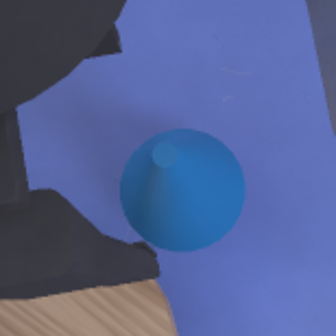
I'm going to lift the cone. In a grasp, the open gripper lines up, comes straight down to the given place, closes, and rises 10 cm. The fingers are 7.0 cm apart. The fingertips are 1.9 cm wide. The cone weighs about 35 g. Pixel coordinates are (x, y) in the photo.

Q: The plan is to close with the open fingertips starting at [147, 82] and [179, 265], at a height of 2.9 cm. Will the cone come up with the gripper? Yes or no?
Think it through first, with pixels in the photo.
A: Way in: clear.
The fingers overlap it by 1.8 cm from their tips.
Width at the pads: 2.4 cm
Once gripped, the pads press on it about 25° from head-on.
Weight: about 35 g
Center of mass: [178, 180], 0.3 cm horizontally from the middle of where it's gripped
The pads can hold that.
Answer: Yes
